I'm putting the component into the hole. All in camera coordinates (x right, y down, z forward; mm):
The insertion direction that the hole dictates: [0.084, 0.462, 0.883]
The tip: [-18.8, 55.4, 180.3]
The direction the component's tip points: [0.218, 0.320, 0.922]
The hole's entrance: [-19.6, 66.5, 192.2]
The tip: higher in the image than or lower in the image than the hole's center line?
Higher

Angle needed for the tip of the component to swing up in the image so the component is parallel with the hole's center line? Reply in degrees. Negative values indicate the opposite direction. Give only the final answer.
-8

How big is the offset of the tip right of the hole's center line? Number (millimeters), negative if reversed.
2.2

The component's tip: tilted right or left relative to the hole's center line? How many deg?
Right, 8°
